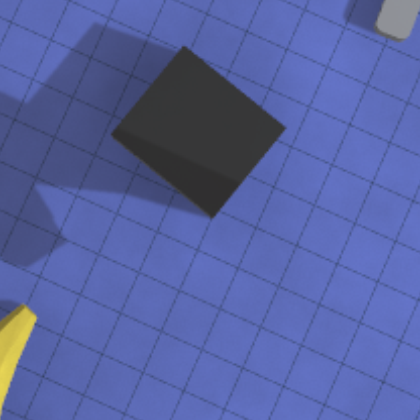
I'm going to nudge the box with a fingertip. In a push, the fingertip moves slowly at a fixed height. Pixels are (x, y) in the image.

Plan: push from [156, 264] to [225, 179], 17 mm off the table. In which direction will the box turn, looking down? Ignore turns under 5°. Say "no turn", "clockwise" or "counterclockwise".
counterclockwise
